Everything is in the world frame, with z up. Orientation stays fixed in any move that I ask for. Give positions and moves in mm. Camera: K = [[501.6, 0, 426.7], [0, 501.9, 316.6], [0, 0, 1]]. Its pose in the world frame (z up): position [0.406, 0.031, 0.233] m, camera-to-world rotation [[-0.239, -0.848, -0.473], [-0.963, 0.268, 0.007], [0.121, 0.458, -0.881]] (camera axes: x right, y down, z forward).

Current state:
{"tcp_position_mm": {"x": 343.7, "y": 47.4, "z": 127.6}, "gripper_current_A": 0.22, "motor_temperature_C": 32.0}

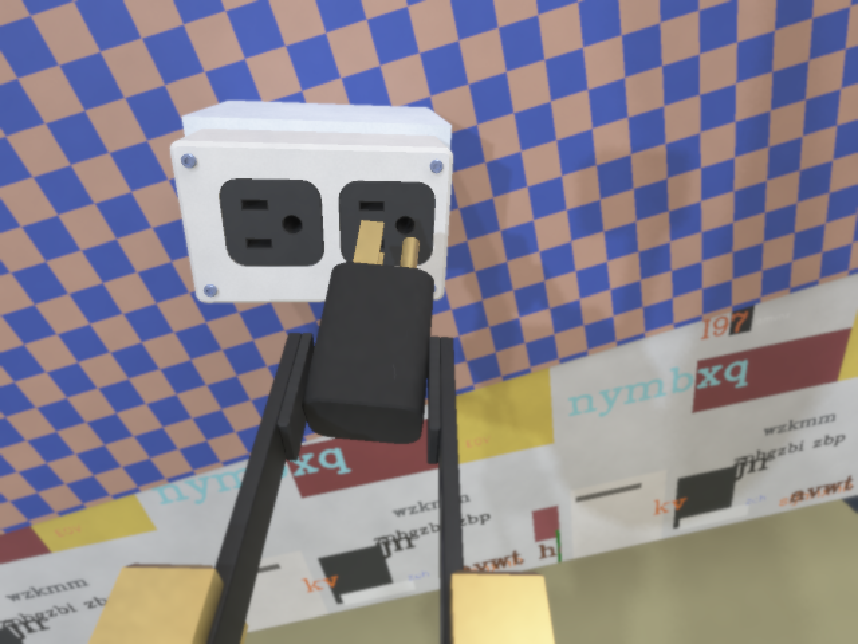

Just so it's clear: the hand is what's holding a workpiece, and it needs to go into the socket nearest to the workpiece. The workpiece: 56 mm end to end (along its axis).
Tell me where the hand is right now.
{"x": 343.7, "y": 47.4, "z": 127.6}
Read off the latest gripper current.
0.22 A
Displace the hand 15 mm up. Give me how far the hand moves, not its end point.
{"x": 0.0, "y": 0.0, "z": 15.0}
